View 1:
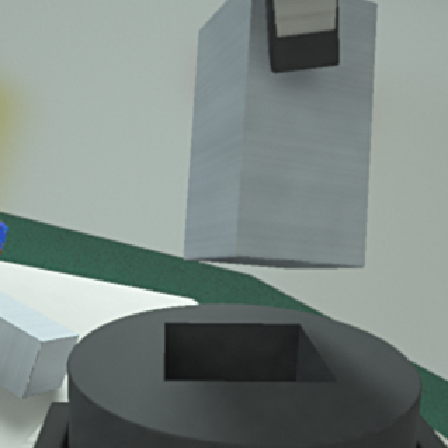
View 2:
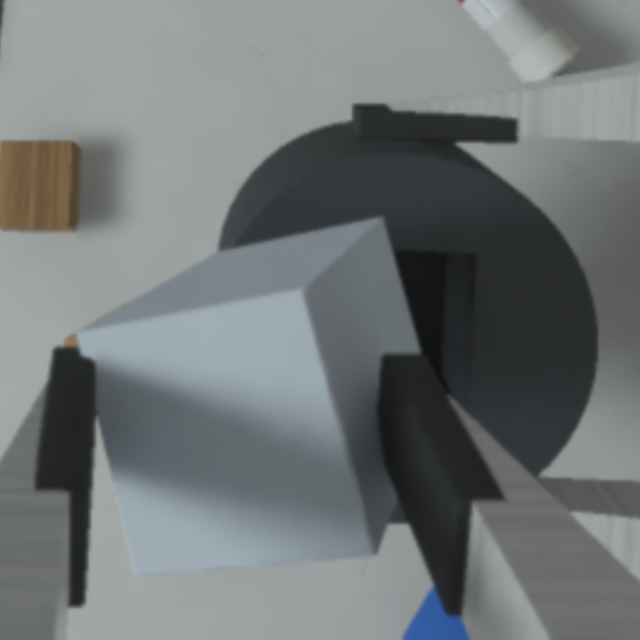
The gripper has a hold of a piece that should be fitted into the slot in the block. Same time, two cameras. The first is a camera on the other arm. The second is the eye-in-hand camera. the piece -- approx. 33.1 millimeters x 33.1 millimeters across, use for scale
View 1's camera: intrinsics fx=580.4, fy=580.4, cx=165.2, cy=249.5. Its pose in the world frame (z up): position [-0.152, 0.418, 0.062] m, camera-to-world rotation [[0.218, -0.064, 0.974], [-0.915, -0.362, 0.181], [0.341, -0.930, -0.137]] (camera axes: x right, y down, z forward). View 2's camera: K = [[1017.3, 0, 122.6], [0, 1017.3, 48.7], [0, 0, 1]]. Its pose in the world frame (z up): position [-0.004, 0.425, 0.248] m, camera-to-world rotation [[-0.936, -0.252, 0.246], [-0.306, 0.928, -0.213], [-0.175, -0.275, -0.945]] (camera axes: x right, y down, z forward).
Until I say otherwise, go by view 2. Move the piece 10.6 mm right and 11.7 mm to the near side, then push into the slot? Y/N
No. That move goes the wrong way. Tilt the piece's back end 14° right and 8° to the far side, pivoting on its tip. Turn it 18° clockwise, as seen from its back end. Shift the piece 10.6 mm right and 11.7 mm to the far side. Then slide it straight in.

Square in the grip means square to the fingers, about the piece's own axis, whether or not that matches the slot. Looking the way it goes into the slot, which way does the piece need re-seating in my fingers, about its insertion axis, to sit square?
Clockwise

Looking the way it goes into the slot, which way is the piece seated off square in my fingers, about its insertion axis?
Counterclockwise
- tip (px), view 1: [267, 263]
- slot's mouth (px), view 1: [240, 348]
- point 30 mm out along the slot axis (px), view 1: [245, 222]
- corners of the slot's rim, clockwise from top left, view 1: [164, 322], [299, 323], [338, 382], [163, 381]
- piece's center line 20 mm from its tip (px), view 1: [271, 185]
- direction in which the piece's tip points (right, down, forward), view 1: [-0.07, 1.00, -0.06]
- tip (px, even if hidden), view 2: [320, 321]
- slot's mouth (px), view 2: [381, 335]
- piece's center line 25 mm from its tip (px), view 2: [288, 357]
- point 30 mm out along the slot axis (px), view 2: [403, 394]
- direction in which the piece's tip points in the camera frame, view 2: [0.39, 0.01, 0.92]
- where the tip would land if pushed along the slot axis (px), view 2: [314, 294]
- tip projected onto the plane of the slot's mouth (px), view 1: [264, 328]
